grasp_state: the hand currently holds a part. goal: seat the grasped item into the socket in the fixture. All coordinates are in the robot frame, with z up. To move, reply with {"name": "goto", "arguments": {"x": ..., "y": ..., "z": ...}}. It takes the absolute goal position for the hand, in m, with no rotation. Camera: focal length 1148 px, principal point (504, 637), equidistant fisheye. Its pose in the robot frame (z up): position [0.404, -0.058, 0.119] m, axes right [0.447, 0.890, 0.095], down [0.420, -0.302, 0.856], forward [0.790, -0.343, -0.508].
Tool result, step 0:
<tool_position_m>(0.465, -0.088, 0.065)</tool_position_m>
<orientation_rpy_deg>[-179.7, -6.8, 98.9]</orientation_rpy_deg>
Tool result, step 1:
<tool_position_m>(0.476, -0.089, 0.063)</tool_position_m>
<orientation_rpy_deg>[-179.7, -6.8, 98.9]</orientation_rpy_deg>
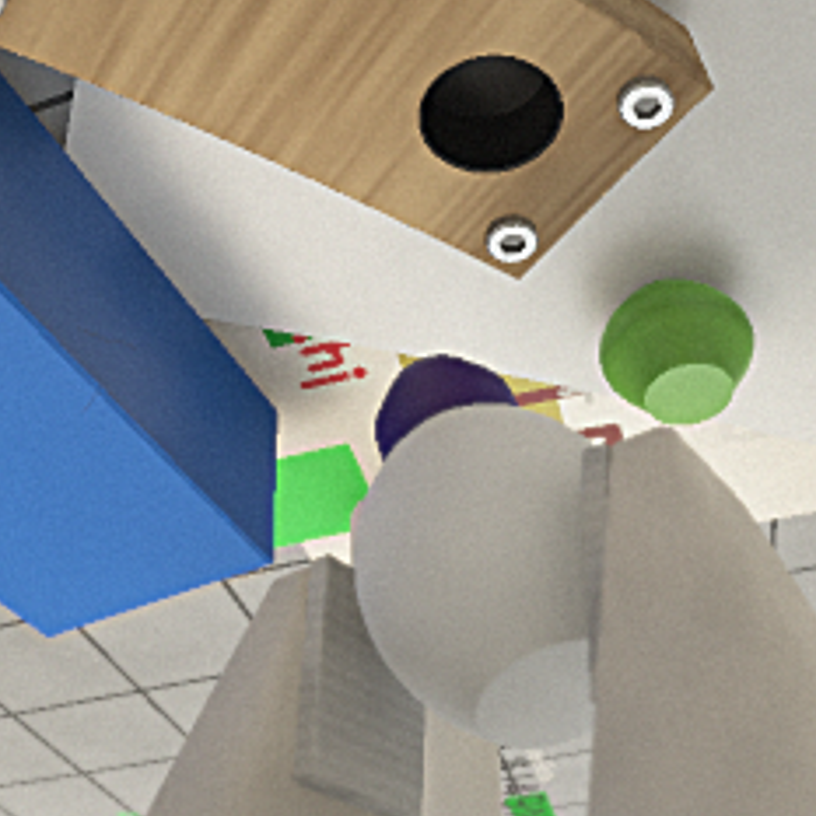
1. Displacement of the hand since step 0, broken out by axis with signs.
(0.011, -0.001, -0.002)

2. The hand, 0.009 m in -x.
{"name": "goto", "arguments": {"x": 0.467, "y": -0.089, "z": 0.063}}

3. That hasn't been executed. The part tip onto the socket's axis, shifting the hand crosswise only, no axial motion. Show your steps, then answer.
Now at (0.476, -0.089, 0.063)
Move by (-0.009, 0.014, 0.000)
x: 0.476 - 0.009 = 0.467
y: -0.089 + 0.014 = -0.075
z: 0.063 + 0.000 = 0.063
So: {"name": "goto", "arguments": {"x": 0.467, "y": -0.075, "z": 0.063}}
